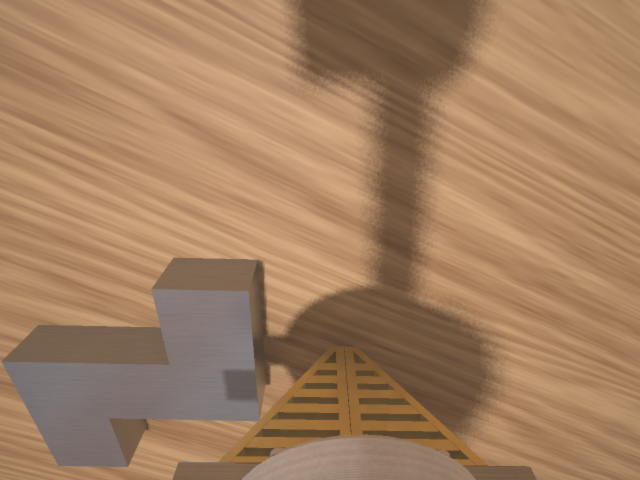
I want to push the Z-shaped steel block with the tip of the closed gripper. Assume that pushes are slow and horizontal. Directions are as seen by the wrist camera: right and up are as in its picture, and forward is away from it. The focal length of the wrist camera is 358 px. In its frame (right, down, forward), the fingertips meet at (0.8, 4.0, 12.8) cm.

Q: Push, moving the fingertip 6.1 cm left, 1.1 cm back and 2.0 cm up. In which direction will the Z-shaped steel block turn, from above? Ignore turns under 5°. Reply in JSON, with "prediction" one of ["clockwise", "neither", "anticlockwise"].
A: {"prediction": "anticlockwise"}

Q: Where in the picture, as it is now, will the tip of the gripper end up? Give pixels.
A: (160, 300)

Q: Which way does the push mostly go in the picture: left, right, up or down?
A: left
